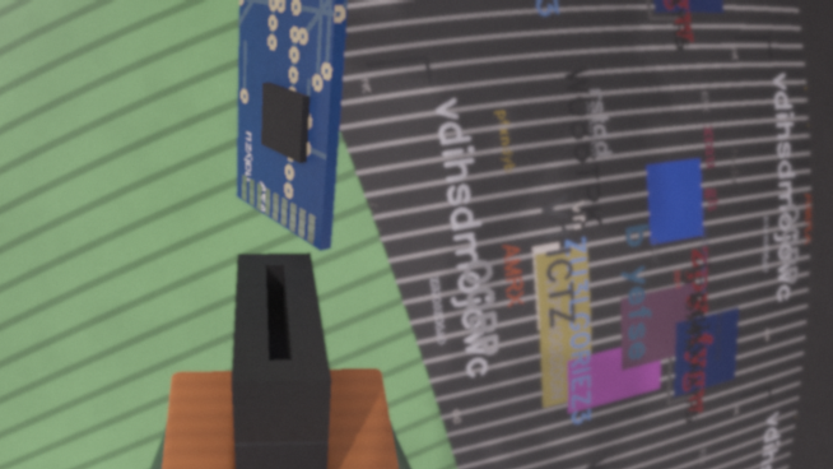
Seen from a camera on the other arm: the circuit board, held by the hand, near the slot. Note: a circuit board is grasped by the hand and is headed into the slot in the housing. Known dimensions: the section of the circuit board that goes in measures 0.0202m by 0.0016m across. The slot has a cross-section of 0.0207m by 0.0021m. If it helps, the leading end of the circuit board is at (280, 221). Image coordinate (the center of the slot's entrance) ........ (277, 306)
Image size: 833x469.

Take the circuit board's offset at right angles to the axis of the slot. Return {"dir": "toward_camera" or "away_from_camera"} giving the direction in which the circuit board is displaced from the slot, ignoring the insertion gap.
{"dir": "away_from_camera"}

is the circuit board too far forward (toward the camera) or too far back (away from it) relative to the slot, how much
too far back, 19.5 mm

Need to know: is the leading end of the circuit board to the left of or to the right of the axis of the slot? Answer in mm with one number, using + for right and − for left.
0.4

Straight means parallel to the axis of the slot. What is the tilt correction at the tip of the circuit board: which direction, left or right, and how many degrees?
Right, 2°

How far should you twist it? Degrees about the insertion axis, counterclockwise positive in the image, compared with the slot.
-30

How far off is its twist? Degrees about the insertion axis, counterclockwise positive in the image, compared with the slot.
+30
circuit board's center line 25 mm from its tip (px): (287, 26)
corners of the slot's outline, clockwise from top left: (265, 265), (283, 264), (291, 360), (268, 360)
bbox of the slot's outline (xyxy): [265, 264, 291, 360]
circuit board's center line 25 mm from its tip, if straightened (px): (278, 26)
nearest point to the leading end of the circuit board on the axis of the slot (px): (277, 290)
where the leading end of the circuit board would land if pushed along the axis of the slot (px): (280, 235)
